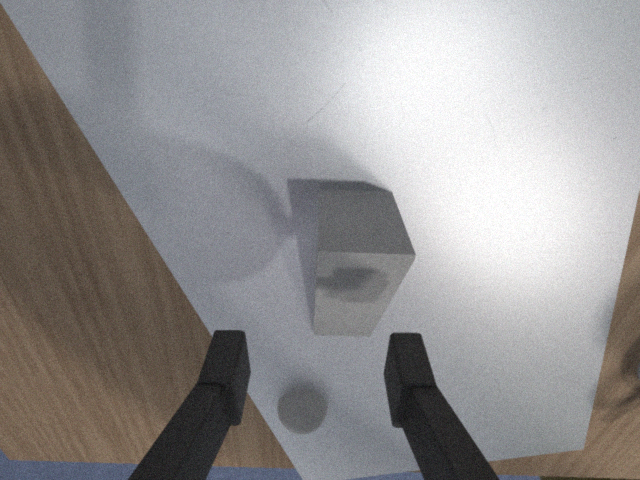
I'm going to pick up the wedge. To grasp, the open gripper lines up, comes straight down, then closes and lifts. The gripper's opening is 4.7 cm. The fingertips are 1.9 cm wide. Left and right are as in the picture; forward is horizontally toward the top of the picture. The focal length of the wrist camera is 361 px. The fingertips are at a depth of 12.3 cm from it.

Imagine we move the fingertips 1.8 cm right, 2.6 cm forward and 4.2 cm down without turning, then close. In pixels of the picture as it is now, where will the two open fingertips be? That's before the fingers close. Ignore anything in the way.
(305, 225) and (423, 226)

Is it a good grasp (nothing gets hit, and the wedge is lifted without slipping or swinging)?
Yes
